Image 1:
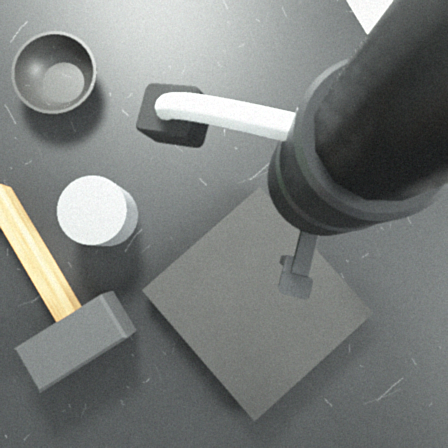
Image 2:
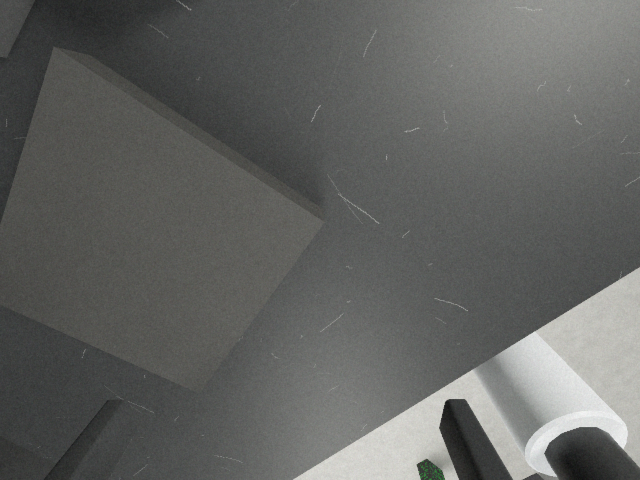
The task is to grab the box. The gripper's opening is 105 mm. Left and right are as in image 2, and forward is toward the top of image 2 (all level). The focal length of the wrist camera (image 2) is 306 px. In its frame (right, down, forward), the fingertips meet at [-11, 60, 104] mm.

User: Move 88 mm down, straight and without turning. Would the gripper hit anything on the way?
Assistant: No

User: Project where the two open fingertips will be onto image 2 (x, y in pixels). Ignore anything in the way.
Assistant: [214, 282] and [387, 282]

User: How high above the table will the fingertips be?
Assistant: 40 mm
